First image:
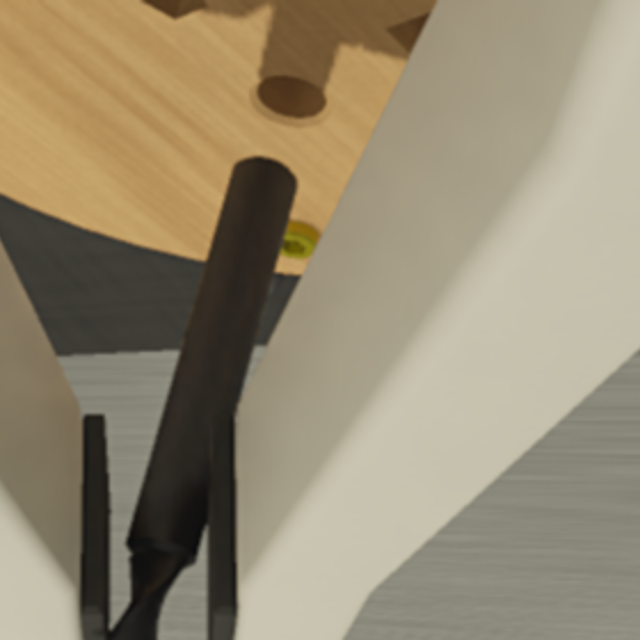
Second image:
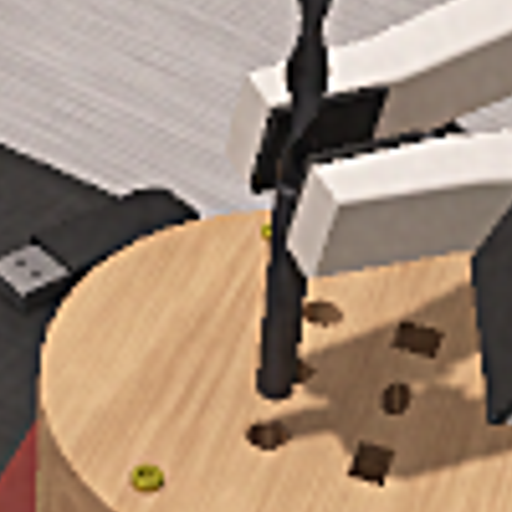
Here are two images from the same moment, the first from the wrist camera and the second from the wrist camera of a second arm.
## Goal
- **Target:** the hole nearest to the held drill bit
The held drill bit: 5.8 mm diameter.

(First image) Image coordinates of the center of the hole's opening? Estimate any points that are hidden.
[290, 102]

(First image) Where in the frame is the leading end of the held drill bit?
[266, 172]

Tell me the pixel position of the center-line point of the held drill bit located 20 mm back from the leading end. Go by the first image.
[209, 378]

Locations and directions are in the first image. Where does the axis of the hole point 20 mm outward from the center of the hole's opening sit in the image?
[243, 303]

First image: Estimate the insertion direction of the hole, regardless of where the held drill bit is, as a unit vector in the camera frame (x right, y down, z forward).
[0.21, -0.93, 0.32]

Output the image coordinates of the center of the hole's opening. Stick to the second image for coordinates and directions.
[267, 433]

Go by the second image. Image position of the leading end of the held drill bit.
[274, 391]

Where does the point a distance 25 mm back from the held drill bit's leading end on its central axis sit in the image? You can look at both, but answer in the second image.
[289, 250]

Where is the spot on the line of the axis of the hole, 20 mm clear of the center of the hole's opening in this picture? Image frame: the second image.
[282, 329]

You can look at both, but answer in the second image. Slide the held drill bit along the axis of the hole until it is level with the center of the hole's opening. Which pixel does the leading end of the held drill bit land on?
[269, 429]

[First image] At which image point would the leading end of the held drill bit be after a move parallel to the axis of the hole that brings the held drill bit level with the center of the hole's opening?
[284, 96]

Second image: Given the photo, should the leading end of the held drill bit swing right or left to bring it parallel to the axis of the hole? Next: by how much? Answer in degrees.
1° left

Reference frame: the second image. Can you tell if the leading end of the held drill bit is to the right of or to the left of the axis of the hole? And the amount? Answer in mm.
0.2 mm right
